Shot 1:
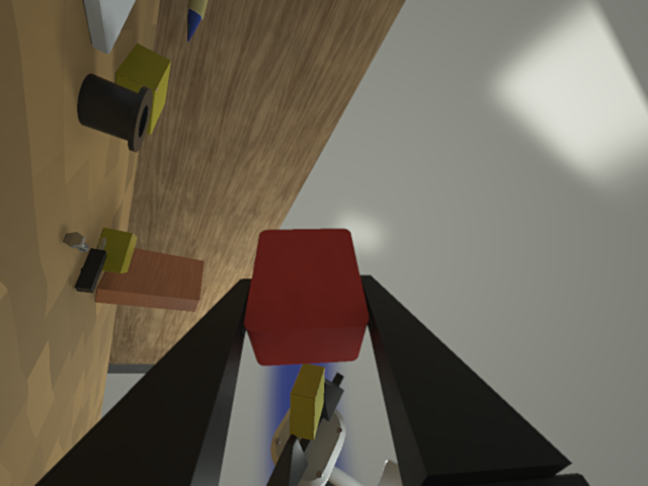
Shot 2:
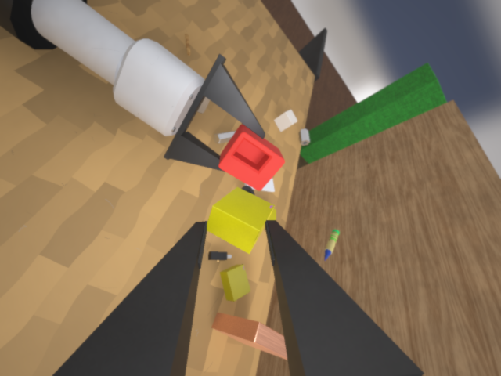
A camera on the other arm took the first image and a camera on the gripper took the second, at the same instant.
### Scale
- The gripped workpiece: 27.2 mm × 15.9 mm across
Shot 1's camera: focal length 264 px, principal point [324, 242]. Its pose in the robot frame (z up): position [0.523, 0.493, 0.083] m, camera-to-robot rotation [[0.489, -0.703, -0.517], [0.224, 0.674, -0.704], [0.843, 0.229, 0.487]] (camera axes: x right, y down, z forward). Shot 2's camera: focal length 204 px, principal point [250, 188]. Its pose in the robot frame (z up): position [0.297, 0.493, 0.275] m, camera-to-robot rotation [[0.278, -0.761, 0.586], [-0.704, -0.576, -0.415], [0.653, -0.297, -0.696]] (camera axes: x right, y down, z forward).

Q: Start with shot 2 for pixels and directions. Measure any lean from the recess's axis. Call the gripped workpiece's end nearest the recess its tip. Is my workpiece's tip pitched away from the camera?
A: Yes.
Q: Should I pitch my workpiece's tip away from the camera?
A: No.
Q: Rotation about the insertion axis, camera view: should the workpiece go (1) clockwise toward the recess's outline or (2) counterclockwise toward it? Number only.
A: 1
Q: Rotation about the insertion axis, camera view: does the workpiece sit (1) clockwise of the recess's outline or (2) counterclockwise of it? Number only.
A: 2
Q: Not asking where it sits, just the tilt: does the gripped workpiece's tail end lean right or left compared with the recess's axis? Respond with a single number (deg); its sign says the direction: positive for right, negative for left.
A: -21
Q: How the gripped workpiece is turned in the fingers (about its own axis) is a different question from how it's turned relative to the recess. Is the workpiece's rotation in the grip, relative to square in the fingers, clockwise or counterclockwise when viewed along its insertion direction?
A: Clockwise
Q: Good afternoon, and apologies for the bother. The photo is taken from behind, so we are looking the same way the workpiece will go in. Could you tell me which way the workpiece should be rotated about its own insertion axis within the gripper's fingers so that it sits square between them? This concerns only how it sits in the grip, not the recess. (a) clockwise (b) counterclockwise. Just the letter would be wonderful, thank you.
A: b
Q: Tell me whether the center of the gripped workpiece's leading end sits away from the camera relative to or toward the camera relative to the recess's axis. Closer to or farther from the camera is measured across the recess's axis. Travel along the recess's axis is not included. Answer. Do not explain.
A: away
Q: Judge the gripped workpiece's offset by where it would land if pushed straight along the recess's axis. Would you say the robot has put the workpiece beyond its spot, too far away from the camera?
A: Yes
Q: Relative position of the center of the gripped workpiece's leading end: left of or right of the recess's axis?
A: left
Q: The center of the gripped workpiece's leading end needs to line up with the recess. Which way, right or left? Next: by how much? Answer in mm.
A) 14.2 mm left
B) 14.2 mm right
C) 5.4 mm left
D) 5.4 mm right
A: D
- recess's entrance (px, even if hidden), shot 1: [320, 317]
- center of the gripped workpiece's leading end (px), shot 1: [308, 379]
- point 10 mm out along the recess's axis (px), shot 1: [320, 328]
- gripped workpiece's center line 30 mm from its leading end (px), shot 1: [307, 414]
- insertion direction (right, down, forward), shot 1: [0.03, -0.73, -0.69]
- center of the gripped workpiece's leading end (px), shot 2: [251, 205]
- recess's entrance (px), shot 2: [251, 156]
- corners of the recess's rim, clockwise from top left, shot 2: [244, 140], [270, 157], [258, 171], [233, 156]
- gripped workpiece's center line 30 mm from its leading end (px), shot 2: [233, 226]
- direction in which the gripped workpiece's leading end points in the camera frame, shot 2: [0.33, -0.29, 0.90]
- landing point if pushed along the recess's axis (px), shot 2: [246, 160]
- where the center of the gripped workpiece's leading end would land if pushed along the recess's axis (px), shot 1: [307, 321]
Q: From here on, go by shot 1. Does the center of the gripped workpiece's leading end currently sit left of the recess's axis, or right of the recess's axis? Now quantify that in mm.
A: left, 6.2 mm
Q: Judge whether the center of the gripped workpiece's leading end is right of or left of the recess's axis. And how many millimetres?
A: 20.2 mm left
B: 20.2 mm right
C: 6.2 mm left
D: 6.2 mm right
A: C
